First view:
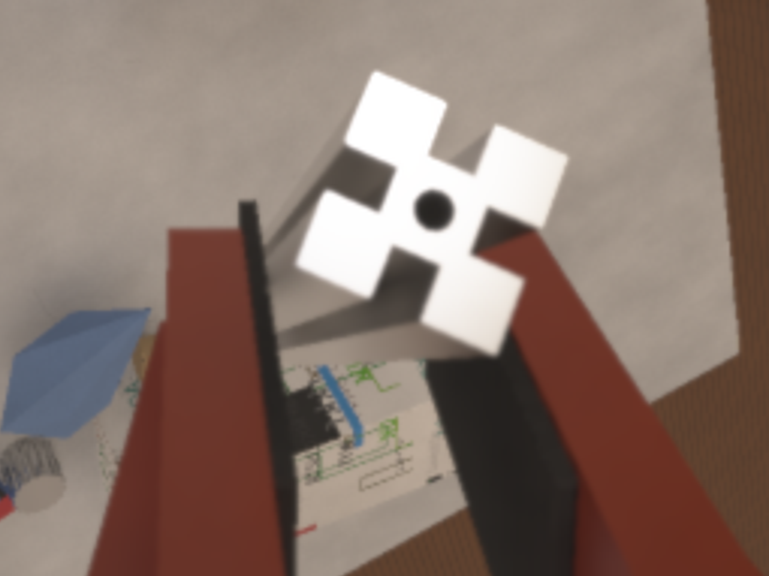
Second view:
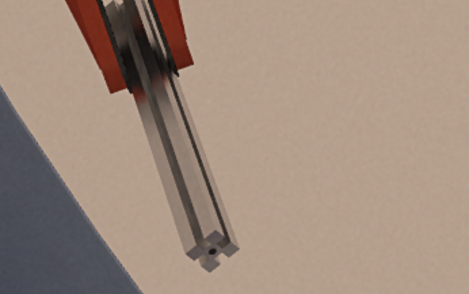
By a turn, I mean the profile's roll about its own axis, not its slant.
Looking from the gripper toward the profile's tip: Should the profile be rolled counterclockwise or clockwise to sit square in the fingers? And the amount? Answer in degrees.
counterclockwise, 24°
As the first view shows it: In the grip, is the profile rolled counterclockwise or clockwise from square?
clockwise
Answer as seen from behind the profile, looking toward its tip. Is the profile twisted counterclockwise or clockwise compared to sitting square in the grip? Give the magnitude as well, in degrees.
clockwise, 24°
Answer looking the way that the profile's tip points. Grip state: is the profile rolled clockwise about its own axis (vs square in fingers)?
yes
